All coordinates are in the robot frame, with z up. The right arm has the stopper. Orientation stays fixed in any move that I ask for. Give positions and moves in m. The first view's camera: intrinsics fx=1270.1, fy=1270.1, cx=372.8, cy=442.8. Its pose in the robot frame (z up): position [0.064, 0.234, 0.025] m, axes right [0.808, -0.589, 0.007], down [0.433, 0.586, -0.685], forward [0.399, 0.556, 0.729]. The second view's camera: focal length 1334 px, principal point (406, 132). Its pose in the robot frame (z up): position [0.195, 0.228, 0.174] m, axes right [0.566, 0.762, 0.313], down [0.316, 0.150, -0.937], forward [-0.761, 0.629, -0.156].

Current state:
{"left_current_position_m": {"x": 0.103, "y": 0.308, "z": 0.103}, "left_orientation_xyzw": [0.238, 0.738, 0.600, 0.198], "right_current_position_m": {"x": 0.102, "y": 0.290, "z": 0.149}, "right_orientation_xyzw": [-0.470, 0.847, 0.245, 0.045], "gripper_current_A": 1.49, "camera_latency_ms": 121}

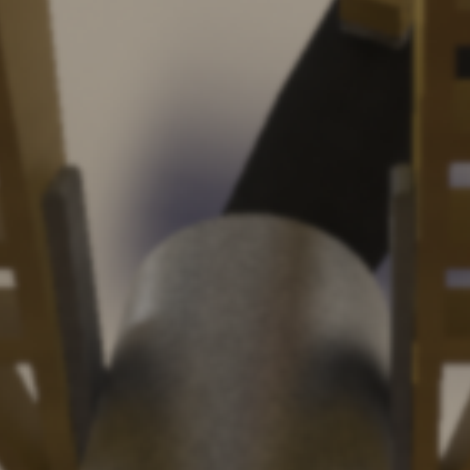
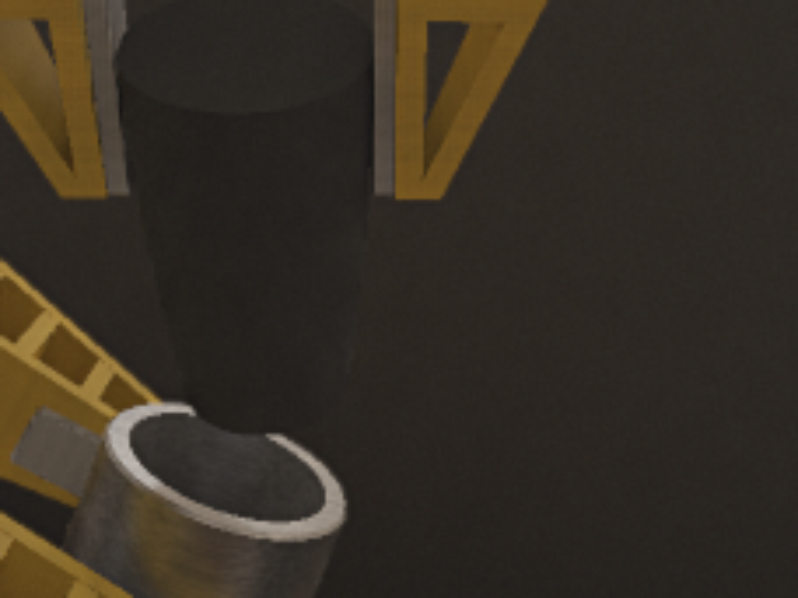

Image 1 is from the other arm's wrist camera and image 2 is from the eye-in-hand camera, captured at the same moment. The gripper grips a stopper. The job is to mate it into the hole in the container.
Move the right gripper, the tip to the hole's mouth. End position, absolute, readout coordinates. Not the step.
{"x": 0.100, "y": 0.290, "z": 0.139}
